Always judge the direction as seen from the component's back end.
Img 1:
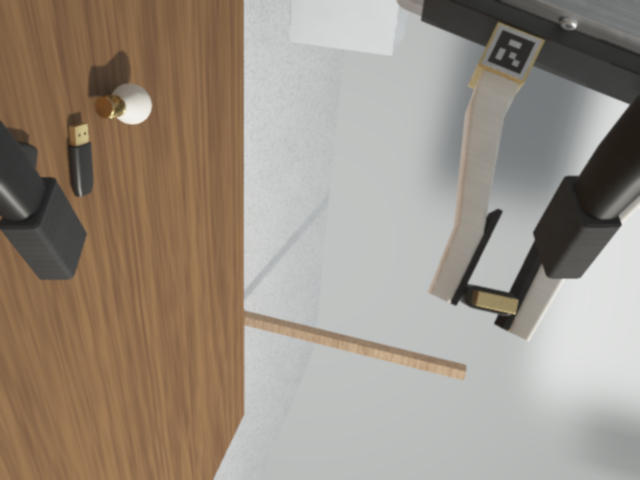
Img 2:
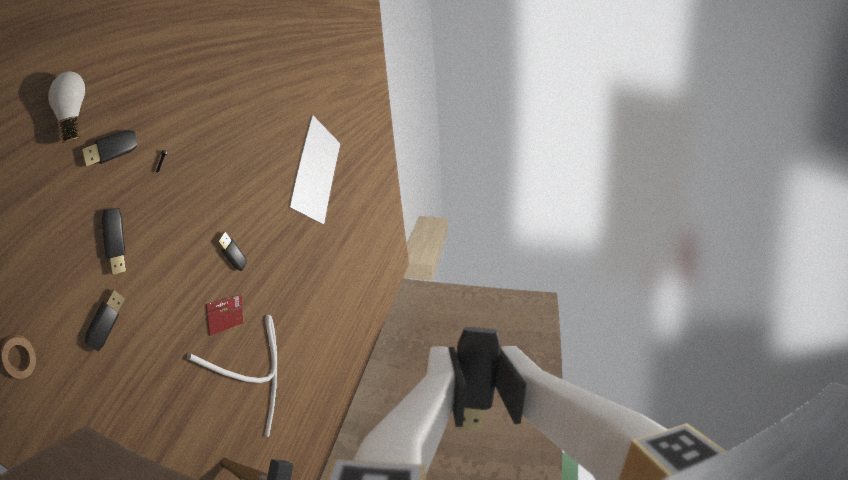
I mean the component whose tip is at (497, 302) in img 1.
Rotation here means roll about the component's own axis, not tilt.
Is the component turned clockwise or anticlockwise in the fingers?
clockwise
